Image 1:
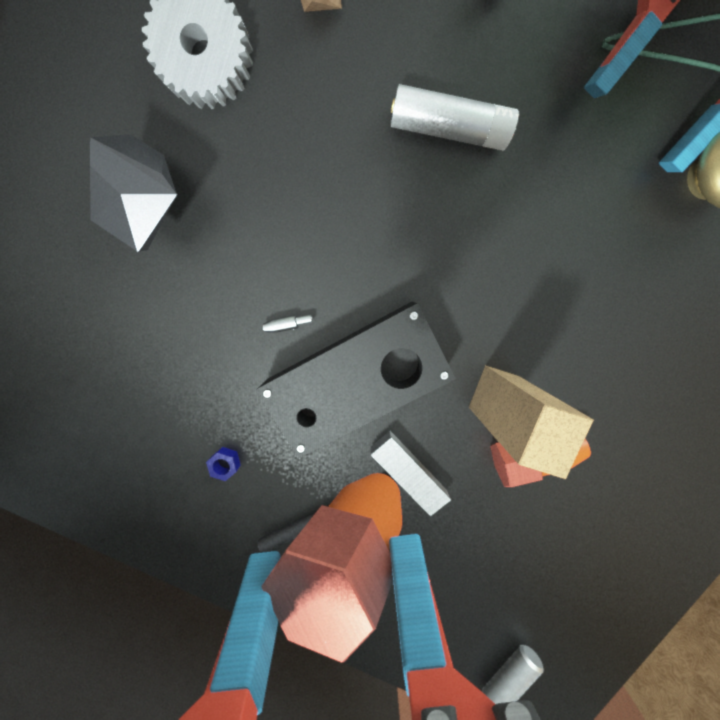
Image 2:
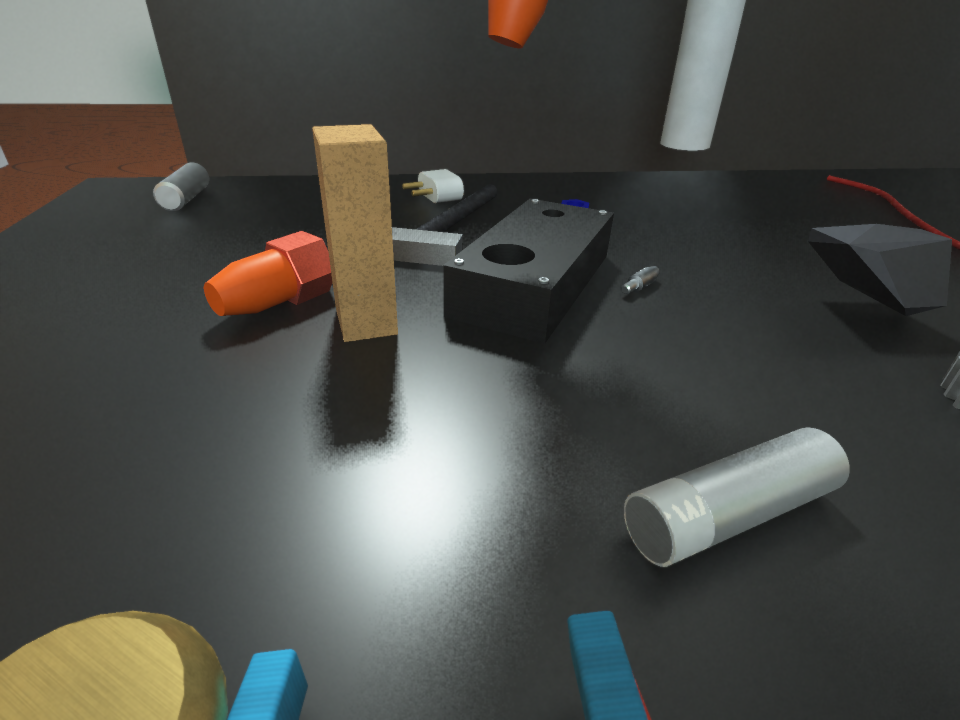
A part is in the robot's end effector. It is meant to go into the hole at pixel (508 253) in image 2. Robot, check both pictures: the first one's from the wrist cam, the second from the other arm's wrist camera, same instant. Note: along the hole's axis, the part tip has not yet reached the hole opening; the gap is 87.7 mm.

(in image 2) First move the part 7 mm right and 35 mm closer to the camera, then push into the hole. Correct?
Not yet. Tilt the part's rear end 15° left and 14° closer to the camera, pivoting on its tip. Then make that move, and slide it straight in.
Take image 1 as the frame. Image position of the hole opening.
[401, 368]
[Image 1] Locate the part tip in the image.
[380, 491]
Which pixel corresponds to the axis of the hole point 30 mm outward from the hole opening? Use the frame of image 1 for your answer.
[407, 381]
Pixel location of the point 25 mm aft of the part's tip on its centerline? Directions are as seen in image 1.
[358, 530]
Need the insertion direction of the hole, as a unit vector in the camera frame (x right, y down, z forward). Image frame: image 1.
[0.01, -0.20, 0.98]
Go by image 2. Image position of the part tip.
[505, 41]
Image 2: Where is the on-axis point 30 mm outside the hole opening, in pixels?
[512, 192]
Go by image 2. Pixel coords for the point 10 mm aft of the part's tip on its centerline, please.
[512, 17]
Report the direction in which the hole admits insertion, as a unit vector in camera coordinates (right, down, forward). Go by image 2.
[-0.02, 0.83, 0.56]
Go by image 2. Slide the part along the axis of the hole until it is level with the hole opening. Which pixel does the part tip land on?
[495, 227]
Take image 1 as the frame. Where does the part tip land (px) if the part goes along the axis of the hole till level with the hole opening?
[374, 416]
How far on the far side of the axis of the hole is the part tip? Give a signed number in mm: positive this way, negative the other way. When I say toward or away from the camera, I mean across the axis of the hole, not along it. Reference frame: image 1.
27
